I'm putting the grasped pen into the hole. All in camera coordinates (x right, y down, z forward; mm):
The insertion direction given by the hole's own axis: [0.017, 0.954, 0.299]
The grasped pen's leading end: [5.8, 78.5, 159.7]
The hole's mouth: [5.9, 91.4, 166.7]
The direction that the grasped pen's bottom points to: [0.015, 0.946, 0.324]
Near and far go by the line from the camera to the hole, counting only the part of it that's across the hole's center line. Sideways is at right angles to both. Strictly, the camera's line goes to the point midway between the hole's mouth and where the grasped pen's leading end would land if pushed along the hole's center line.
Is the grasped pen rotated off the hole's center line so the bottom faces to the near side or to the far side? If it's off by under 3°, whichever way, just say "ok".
ok
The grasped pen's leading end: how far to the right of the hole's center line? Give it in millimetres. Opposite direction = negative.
+0.3
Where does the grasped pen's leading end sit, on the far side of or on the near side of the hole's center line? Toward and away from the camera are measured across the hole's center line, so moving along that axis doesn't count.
near side
